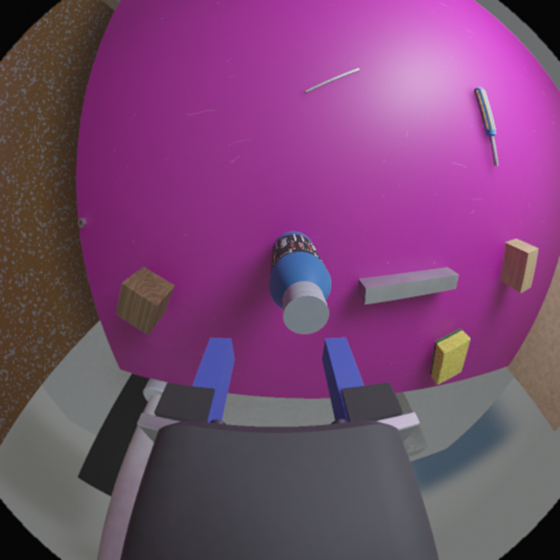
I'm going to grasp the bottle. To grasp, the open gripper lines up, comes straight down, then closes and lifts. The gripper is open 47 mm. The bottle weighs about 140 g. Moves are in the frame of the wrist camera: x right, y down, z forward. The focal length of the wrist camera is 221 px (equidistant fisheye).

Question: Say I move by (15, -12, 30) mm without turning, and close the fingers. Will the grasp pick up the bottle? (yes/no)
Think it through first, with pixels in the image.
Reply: Open fingertips: (264, 317) and (336, 316)
Their height above the table: 126 mm
Way in: clear.
The fingers overlap it by 6 mm from their tips.
Width at the pads: 27 mm
Once gripped, the pads press on it head-on.
Weight: about 140 g
Center of mass: (296, 269), 5 mm horizontally from the middle of where it's gripped
The pads can hold that.
Answer: yes
